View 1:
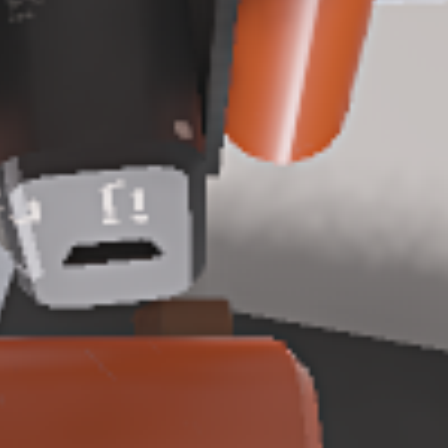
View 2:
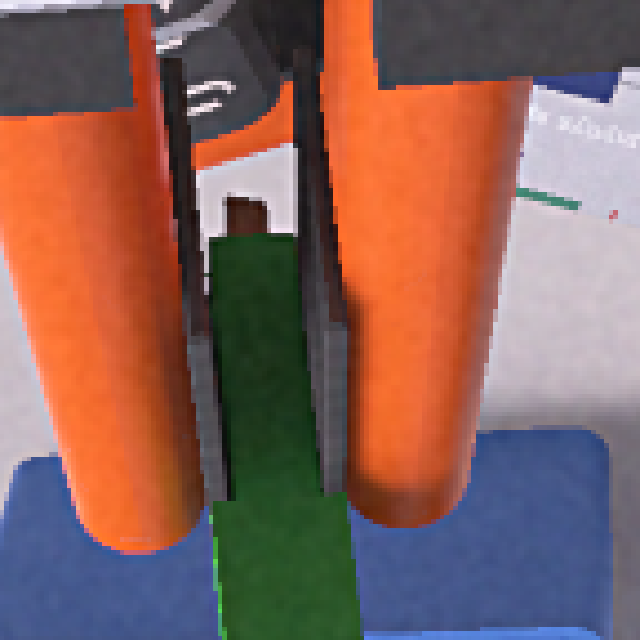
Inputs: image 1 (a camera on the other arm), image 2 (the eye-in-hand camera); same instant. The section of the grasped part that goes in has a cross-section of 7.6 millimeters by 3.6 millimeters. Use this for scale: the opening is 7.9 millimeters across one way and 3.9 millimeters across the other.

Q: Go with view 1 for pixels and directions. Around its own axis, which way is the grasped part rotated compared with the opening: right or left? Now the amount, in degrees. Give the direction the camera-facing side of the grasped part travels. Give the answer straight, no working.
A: 20° right
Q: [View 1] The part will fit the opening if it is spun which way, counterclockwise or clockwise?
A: counterclockwise
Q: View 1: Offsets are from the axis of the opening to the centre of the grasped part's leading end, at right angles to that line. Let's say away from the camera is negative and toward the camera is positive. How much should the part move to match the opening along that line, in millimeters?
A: -11.5 mm
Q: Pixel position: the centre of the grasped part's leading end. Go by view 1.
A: [186, 305]
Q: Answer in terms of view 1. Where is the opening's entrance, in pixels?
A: [112, 252]
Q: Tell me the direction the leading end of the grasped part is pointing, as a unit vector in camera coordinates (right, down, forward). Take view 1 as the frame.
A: [-0.09, -0.98, 0.17]
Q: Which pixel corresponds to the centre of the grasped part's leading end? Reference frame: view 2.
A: [245, 221]
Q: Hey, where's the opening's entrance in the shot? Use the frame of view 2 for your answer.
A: [82, 125]
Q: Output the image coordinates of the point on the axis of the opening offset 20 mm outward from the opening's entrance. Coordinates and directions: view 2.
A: [105, 337]
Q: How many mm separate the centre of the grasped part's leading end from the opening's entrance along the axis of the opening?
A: 9.5 mm
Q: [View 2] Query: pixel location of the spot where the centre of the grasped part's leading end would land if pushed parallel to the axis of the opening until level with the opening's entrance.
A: [232, 123]
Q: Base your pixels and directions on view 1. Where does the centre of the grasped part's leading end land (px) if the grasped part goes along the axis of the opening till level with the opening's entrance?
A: [174, 185]
